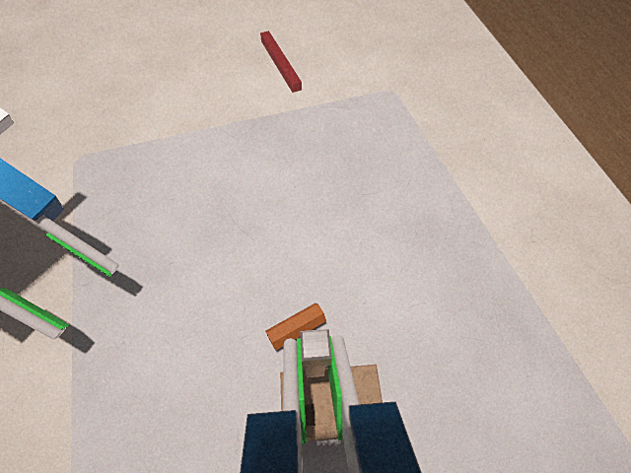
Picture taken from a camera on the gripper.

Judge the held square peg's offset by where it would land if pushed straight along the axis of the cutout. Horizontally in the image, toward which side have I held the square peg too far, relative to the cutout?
The right.

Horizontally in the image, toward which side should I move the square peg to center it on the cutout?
The left.

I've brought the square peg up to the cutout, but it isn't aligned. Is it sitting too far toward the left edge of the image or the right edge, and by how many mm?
The right edge, 4.7 mm

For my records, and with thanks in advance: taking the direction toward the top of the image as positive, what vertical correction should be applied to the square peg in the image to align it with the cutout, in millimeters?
-20.1 mm
